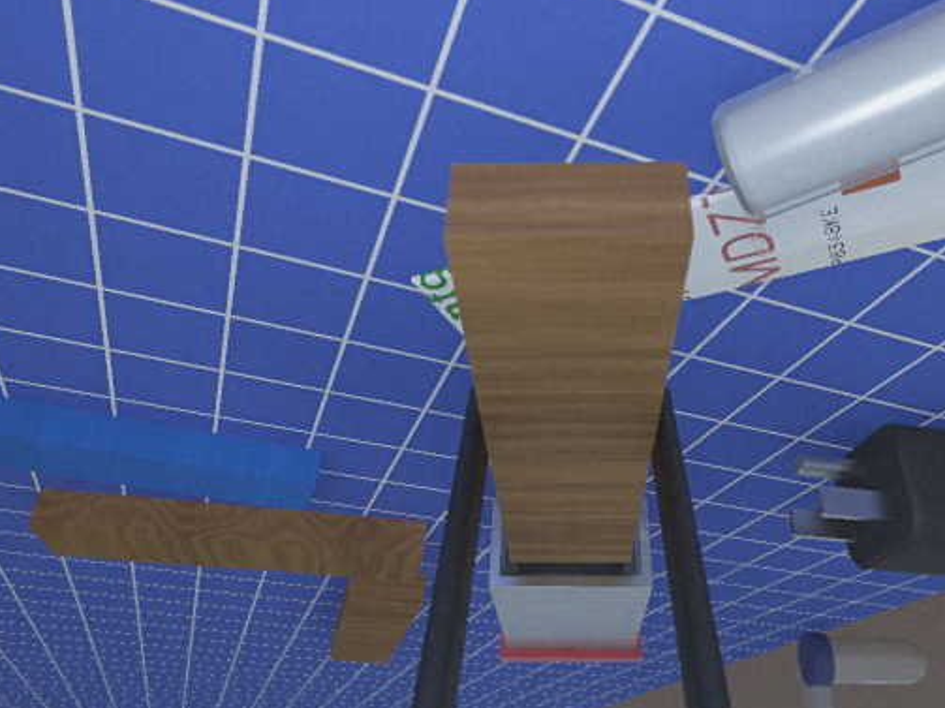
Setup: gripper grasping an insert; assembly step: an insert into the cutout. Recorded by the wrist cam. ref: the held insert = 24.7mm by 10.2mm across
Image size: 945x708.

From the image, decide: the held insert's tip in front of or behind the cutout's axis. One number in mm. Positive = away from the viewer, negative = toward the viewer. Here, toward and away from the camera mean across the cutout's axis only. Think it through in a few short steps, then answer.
Tip at (570, 538), cutout at (570, 540)
Gap along the axis ≈ 4.1 mm
Pushed straight in, it lands at (570, 545)
Its miss has a component of 4.1 px toward the viewer
Scale that way ≈ 4.53 px/mm
Offset = 4.1 / 4.53 = 0.9 mm
Answer: -0.9
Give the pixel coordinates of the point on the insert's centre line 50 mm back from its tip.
(569, 428)
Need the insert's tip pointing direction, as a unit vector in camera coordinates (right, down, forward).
[0.02, 0.53, 0.85]
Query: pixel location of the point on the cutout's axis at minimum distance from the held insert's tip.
(570, 534)
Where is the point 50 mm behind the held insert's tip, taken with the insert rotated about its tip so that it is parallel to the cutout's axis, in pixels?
(569, 428)
